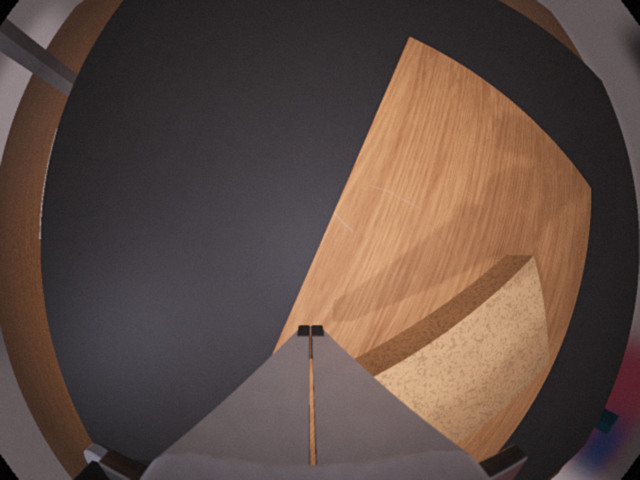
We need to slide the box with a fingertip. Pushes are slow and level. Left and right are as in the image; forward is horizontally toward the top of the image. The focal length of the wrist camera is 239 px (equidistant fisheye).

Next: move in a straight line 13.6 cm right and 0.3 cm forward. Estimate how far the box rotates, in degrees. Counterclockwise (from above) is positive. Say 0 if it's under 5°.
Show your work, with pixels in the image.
The push goes from (310, 336) to (504, 310).
In the image, it goes mostly right.
The center of mass is at (466, 372).
The push's line passes above the center of mass.
Pushing right, above the center of mass, turns it clockwise.
Answer: -19

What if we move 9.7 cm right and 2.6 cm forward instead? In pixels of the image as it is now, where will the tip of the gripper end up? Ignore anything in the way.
(467, 283)

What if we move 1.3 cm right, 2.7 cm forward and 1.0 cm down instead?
(333, 286)
